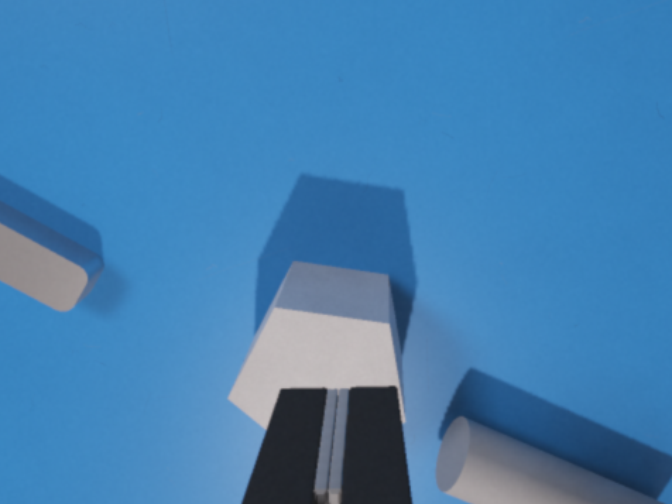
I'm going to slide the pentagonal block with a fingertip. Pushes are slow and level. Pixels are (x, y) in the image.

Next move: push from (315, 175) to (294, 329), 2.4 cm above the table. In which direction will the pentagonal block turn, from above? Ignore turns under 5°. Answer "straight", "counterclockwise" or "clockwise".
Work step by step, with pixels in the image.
In the image, it goes mostly down.
The center of mass is at (327, 353). Projected to the push's height, it's at (326, 359).
The push's line passes left of the center of mass.
Pushing down, left of the center of mass, turns it counterclockwise.
Answer: counterclockwise
